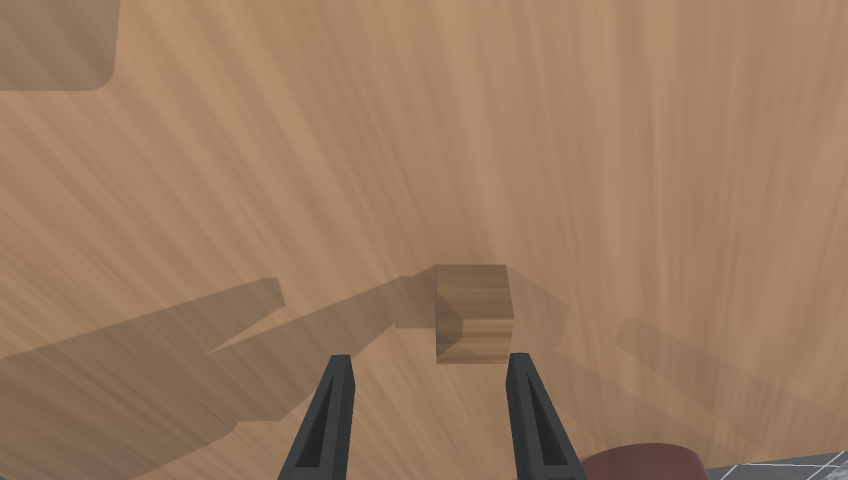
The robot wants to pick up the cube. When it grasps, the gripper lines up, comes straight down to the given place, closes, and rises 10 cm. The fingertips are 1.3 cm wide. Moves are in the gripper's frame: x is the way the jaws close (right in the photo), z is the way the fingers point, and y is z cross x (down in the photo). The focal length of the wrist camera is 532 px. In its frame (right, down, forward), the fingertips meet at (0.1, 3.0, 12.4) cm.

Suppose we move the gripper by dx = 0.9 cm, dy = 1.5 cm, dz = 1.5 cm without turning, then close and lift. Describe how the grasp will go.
The fingers miss it, and close on air.
